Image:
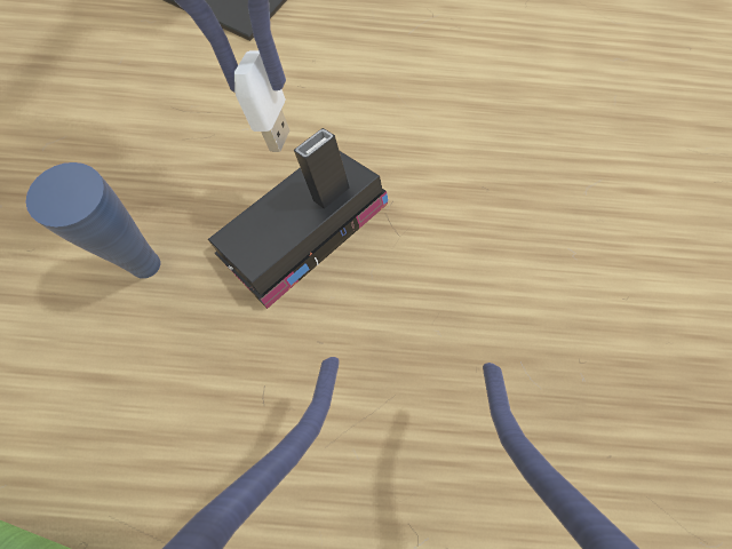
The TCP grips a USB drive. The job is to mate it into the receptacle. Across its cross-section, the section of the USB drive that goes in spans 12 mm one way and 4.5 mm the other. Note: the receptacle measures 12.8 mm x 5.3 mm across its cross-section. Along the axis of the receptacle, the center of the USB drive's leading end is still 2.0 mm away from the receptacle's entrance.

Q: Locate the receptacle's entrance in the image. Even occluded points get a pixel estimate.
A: (314, 142)
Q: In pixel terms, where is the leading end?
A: (280, 141)
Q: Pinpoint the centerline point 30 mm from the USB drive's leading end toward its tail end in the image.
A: (250, 69)
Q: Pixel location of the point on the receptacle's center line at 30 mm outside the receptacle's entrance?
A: (290, 70)
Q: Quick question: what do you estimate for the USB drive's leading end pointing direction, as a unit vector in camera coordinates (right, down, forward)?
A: [0.17, 0.53, 0.83]
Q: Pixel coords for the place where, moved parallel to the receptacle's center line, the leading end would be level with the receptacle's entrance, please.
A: (281, 145)
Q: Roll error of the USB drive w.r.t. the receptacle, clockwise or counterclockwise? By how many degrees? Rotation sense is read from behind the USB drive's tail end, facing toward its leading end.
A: counterclockwise, 33°
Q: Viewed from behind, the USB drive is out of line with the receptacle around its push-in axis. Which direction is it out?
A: Counterclockwise
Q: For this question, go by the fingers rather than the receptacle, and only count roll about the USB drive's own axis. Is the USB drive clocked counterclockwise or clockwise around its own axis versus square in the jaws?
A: clockwise
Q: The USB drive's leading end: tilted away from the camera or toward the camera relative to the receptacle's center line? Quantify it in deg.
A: 0°
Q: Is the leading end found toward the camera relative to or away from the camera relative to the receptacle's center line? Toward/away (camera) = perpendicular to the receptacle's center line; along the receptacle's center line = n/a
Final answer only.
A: away
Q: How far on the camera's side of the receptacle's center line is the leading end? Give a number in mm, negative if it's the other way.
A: -5
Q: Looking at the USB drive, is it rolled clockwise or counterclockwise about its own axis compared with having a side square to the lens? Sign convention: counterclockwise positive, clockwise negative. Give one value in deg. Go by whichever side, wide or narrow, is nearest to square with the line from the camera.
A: -34
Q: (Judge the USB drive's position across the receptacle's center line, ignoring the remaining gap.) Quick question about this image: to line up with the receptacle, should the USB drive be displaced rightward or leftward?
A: It should be displaced rightward.
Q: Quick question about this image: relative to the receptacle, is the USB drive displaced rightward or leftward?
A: It's displaced leftward.
